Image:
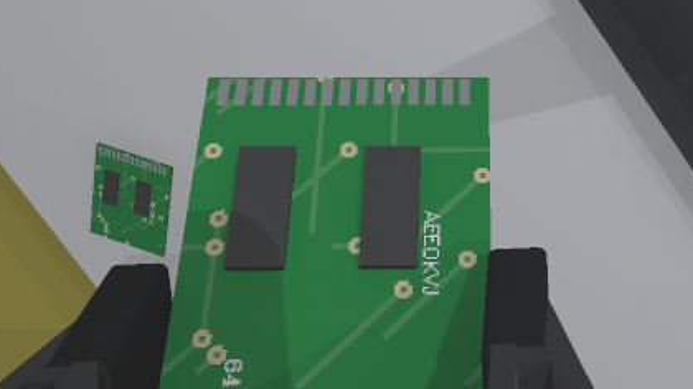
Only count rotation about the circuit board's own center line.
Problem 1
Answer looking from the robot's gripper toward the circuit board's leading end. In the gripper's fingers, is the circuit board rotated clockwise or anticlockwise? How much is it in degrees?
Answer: 4.8 degrees clockwise
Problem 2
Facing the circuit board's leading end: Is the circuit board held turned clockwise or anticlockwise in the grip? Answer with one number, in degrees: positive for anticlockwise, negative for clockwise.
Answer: 4.8
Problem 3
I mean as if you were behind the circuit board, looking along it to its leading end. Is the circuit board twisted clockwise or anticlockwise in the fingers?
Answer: Clockwise
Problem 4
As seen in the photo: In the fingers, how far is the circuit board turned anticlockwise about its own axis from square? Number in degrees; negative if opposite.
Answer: -4.8
